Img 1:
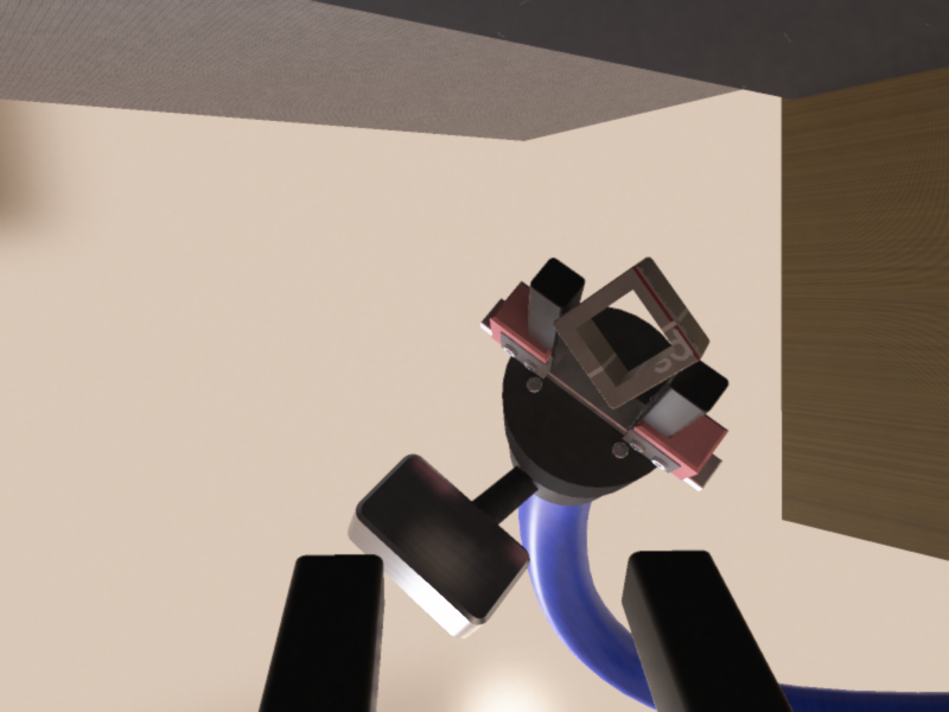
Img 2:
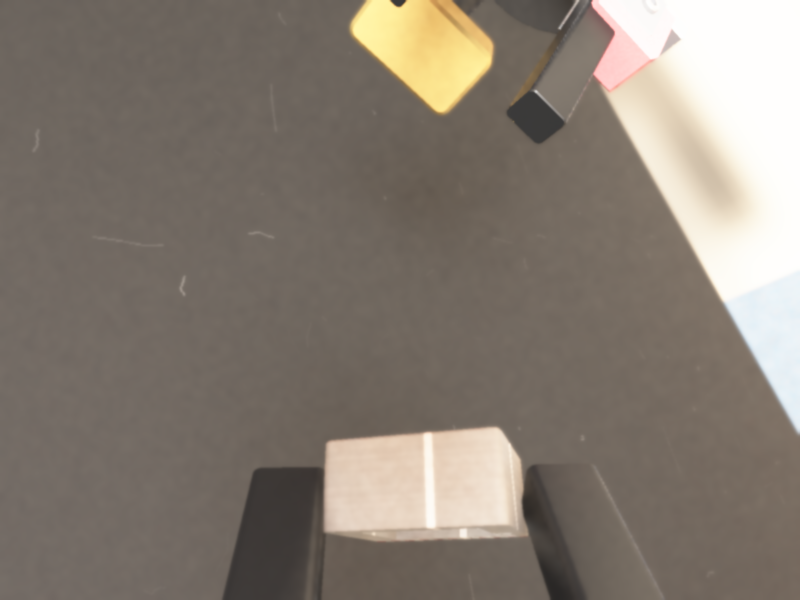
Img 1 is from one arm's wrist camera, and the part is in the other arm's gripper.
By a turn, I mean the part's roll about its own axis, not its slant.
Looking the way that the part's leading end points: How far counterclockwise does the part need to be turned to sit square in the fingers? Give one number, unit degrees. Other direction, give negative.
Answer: -21
